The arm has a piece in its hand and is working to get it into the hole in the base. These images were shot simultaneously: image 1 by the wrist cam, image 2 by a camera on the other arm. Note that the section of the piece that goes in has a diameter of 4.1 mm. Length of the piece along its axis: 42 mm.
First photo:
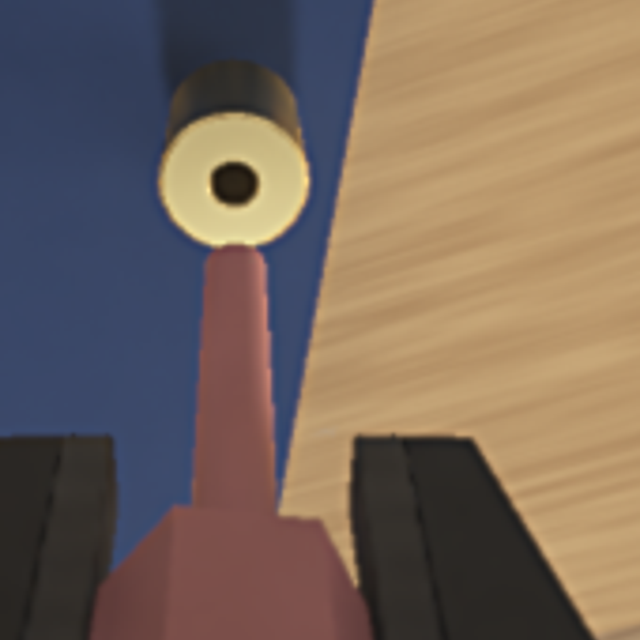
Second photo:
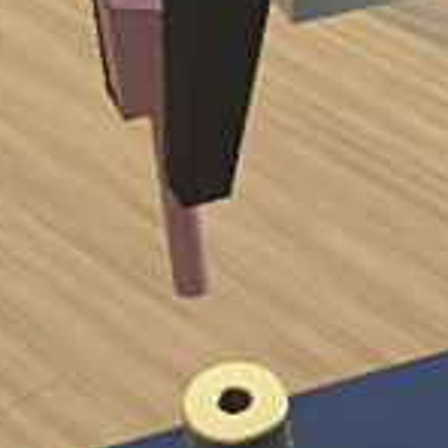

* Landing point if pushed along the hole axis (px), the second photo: [208, 409]
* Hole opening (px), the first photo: [233, 185]
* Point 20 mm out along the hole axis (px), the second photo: [220, 283]

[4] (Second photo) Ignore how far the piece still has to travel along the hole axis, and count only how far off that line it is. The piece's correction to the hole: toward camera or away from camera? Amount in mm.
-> Away from camera, 1.0 mm.
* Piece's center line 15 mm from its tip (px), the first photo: [234, 397]
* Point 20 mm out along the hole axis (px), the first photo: [233, 303]

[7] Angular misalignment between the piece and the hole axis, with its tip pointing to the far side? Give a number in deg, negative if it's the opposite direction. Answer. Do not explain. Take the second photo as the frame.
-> 0.2

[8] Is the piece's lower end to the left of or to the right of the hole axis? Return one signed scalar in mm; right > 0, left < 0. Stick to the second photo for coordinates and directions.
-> -3.3

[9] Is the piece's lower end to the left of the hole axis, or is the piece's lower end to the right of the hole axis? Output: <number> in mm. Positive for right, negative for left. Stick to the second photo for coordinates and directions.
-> -3.3
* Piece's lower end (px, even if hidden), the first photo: [235, 264]
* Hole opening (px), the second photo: [234, 399]
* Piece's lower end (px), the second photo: [192, 289]
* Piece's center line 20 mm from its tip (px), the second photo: [174, 156]
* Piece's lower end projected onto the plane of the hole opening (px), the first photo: [234, 148]
